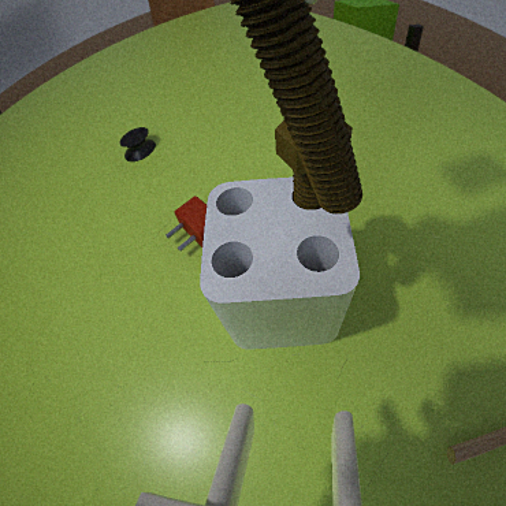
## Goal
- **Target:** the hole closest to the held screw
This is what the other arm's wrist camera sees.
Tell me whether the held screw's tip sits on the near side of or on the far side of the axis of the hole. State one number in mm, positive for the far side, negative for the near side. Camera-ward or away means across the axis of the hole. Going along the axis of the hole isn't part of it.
9.2

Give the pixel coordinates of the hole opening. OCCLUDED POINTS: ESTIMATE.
(318, 253)

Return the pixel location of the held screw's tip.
(341, 197)

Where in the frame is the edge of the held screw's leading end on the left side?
(321, 198)

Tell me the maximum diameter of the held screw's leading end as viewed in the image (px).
41 px

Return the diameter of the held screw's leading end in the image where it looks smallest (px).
30 px

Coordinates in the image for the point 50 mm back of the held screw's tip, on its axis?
(308, 100)

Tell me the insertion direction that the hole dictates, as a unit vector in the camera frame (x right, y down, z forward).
[-0.02, 0.45, 0.89]

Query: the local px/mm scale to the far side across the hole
1.7

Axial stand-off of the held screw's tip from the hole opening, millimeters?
33.1 mm

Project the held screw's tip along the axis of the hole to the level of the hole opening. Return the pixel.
(333, 240)

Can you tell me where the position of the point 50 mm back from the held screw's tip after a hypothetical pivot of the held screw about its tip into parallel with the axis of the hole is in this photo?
(357, 97)
